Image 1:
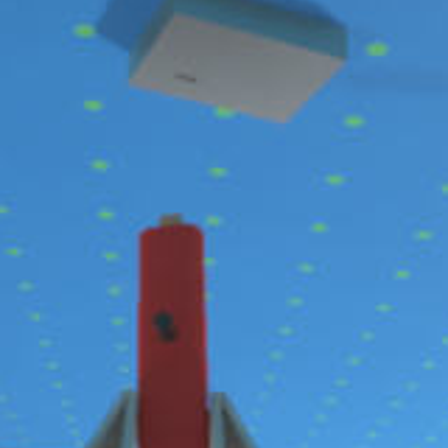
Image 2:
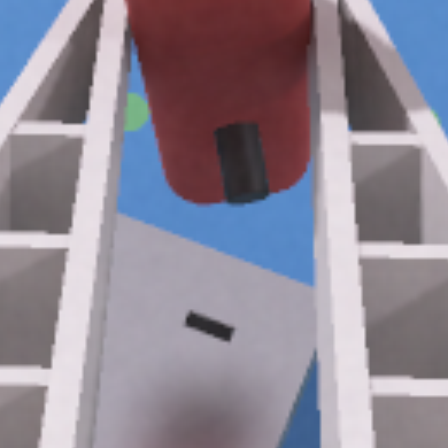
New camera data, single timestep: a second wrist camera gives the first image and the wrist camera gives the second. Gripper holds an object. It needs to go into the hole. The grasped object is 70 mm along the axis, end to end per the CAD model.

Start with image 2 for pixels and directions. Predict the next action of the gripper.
Swing the object's back end 3° right and 11° to the far side, pivoting on its leading end. Roll it 31° clockwise, as seen from its back end. Move the object 1.0 mm left and 3.7 mm to the near side. Then push it straight in.
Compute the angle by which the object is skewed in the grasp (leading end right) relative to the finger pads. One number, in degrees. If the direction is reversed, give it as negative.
2
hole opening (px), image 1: (185, 79)
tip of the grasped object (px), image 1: (171, 215)
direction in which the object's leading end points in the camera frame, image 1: [-0.02, -0.88, 0.47]
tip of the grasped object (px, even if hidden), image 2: (237, 165)
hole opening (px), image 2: (209, 326)
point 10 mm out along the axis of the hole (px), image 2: (213, 287)
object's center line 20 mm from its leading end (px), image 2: (230, 107)
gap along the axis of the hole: 29.8 mm
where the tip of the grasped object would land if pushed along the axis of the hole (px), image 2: (222, 291)
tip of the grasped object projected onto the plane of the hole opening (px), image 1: (179, 87)
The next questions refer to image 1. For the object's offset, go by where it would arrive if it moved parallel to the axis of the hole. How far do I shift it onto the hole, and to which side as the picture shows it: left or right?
1.2 mm to the right
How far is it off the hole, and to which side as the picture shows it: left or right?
1.2 mm to the left
